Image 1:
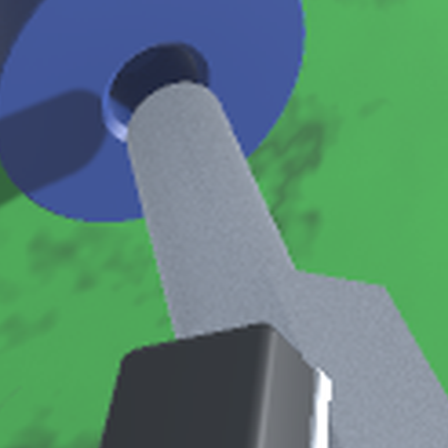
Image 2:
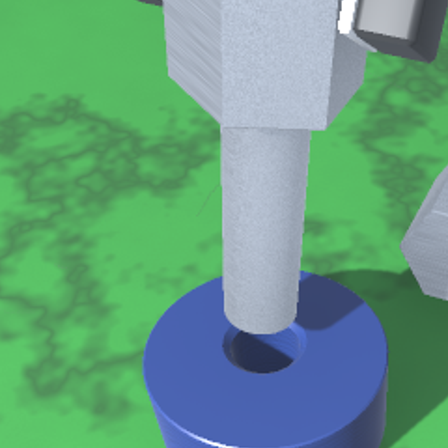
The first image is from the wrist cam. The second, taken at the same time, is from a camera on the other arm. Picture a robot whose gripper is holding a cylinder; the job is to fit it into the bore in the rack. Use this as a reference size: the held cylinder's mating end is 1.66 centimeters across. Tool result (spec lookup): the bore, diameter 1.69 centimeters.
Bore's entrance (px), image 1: [157, 92]
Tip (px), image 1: [175, 127]
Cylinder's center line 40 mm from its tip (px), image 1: [237, 303]
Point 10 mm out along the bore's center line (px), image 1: [174, 124]
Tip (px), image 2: [260, 308]
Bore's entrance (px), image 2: [264, 342]
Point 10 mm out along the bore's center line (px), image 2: [260, 311]
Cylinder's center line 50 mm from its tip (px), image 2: [266, 99]
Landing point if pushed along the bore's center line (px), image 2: [264, 341]
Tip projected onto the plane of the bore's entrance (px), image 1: [156, 92]
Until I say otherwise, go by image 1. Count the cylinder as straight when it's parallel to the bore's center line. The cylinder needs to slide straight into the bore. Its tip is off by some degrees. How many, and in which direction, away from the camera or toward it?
5.2 degrees, away from the camera.
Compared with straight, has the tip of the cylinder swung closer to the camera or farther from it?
farther
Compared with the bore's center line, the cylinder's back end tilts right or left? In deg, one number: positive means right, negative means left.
-4.9
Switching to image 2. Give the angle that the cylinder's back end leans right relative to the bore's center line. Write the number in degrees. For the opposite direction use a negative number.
7.1
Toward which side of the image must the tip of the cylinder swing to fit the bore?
Right
